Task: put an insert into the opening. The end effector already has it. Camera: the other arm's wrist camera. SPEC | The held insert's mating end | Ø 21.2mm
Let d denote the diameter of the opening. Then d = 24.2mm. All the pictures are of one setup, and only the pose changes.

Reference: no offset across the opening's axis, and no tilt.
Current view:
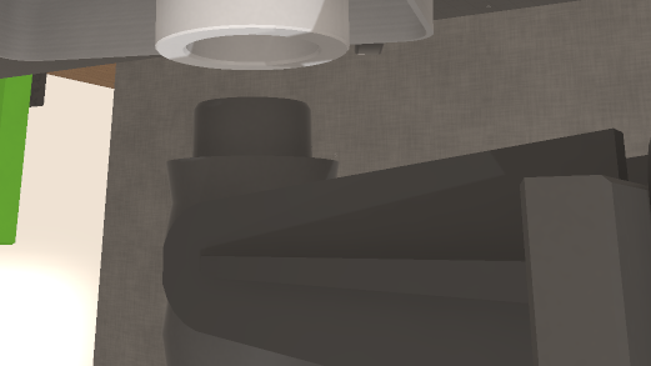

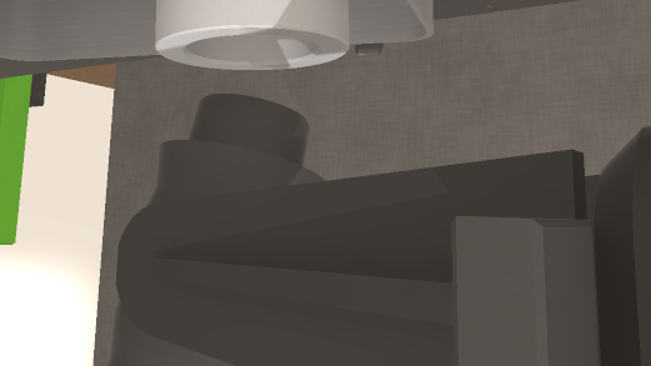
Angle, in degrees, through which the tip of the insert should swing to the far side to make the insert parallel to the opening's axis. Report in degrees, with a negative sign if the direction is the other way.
-8
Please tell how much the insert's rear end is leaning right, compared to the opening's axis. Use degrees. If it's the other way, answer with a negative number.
-13
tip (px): (254, 113)
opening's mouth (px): (252, 51)
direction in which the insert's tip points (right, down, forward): [0.22, -0.91, 0.35]

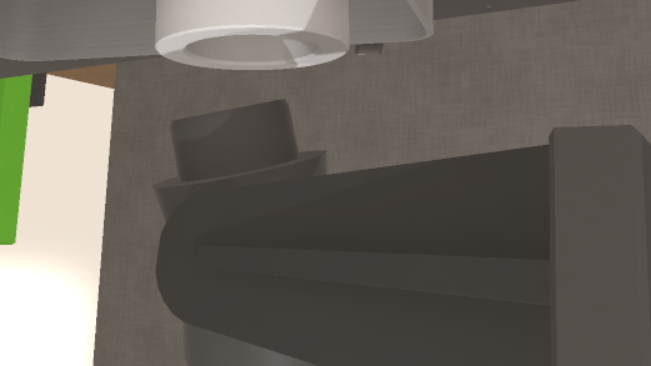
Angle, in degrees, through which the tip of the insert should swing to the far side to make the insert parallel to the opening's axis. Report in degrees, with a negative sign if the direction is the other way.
+8
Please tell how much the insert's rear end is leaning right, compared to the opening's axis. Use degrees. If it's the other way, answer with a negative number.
+11
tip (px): (228, 109)
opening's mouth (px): (252, 51)
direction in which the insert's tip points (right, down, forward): [-0.19, -0.98, 0.07]

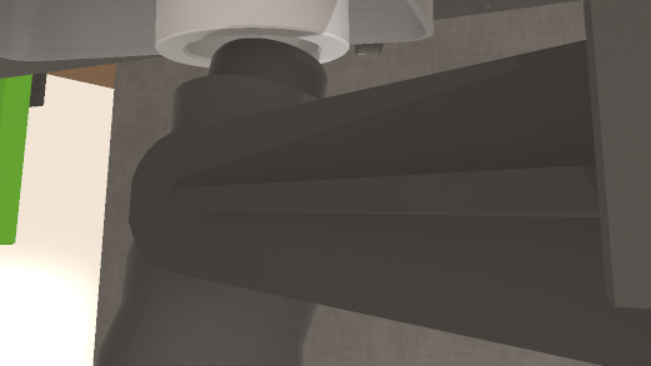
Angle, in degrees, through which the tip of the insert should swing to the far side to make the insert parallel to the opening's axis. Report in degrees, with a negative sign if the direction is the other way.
-17
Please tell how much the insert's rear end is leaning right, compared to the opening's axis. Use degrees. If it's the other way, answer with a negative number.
-12
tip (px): (270, 68)
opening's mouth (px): (252, 51)
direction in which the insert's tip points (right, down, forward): [0.21, -0.85, 0.49]

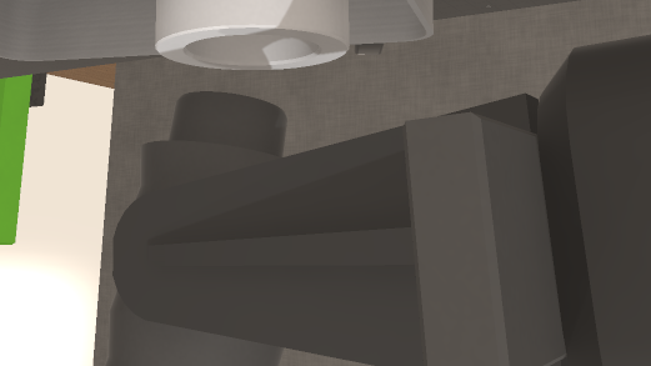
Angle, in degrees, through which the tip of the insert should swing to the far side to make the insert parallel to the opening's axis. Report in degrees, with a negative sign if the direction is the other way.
-6
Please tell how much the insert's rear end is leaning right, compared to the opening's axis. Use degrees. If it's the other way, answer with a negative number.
-8
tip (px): (232, 107)
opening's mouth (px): (252, 51)
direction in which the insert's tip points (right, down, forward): [0.14, -0.94, 0.32]
